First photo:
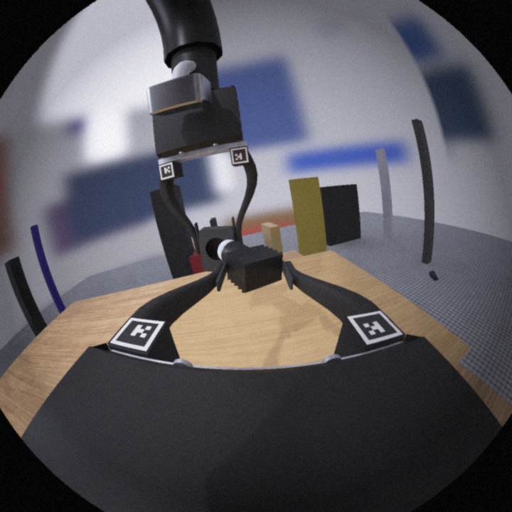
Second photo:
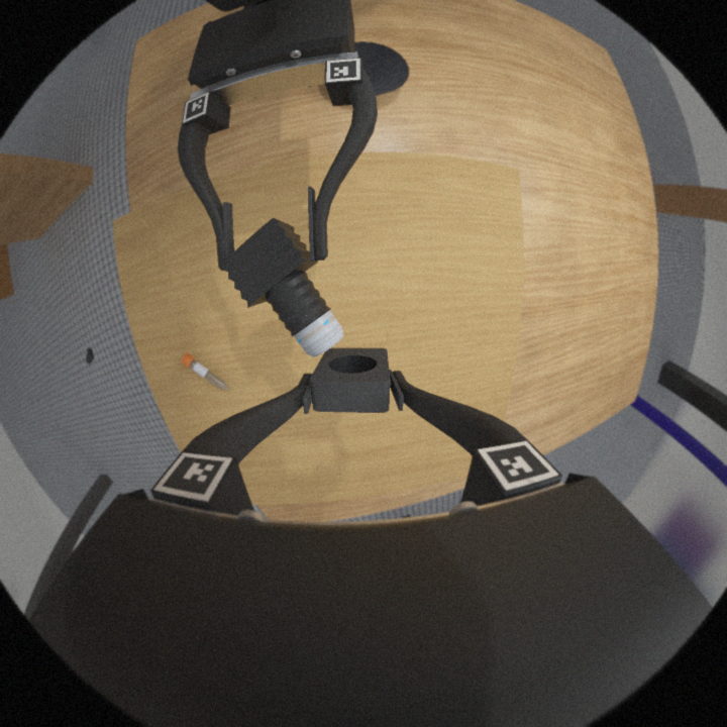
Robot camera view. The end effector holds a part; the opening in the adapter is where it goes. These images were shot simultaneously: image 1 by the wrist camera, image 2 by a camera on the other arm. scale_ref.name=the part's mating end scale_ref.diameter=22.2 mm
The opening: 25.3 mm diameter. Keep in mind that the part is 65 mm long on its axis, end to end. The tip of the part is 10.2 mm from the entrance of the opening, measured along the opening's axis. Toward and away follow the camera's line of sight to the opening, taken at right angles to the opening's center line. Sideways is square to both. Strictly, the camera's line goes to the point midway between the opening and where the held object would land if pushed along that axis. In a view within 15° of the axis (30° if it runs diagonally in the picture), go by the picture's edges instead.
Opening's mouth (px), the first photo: [216, 249]
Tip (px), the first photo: [226, 249]
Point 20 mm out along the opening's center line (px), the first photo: [213, 255]
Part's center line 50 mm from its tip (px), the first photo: [253, 266]
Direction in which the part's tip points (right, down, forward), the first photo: [-0.56, -0.28, 0.78]
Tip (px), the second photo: [328, 346]
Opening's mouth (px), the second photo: [352, 363]
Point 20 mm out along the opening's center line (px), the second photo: [351, 325]
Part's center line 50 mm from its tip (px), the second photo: [271, 265]
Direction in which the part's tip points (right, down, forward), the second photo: [0.55, 0.80, 0.25]
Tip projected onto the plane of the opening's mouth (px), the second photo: [329, 365]
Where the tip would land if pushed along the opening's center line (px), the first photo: [227, 246]
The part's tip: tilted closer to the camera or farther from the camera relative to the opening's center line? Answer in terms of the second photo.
Closer
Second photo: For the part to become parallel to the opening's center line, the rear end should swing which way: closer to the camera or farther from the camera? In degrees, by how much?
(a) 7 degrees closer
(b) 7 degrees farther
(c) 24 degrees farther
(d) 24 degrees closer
a
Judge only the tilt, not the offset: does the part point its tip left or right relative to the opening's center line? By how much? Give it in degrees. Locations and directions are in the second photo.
Right, 32 degrees
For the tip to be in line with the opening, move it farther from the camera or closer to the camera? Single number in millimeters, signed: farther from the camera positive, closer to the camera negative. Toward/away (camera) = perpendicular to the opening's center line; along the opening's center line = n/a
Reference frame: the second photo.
1
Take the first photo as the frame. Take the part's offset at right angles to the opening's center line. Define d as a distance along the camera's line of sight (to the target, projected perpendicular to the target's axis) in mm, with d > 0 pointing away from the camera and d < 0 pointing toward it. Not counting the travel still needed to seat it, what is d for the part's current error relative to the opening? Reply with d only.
-8
